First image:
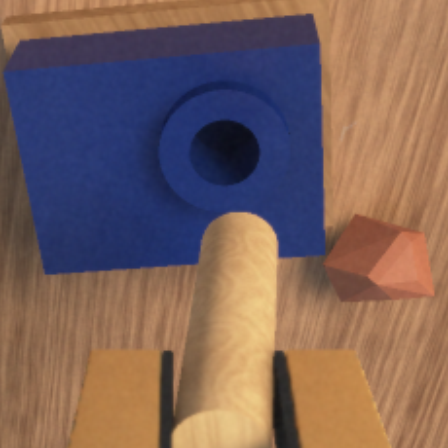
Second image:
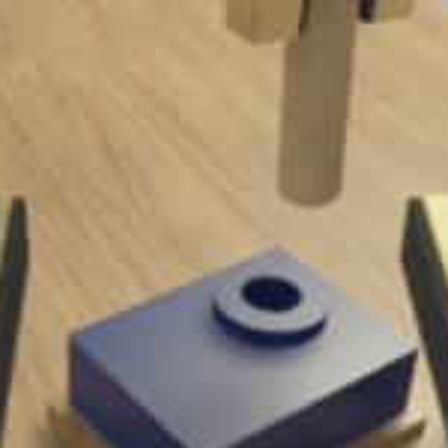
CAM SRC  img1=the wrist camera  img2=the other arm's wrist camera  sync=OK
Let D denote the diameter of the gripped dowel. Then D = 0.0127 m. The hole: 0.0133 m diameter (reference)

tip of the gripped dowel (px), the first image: [239, 246]
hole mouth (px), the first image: [224, 153]
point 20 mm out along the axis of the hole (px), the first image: [224, 201]
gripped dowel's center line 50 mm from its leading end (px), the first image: [221, 437]
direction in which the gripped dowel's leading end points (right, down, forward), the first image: [0.10, -0.56, 0.82]
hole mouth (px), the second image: [271, 293]
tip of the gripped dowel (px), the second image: [308, 189]
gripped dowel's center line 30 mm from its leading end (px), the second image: [319, 52]
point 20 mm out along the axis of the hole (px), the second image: [280, 214]
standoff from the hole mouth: 27.6 mm
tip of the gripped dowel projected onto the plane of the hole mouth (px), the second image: [293, 301]
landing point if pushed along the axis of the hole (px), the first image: [237, 175]
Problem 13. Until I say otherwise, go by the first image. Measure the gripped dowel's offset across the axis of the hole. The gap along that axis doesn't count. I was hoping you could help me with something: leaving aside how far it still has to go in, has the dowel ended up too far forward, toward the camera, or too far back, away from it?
back
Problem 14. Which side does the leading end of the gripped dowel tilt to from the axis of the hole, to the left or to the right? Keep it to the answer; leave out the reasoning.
right
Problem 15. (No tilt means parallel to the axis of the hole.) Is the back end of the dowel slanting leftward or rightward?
It slants leftward.
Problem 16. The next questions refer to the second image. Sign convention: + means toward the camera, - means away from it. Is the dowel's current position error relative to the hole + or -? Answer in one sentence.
The error is +.
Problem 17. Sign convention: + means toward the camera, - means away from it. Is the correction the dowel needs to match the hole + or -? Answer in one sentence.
The correction is -.
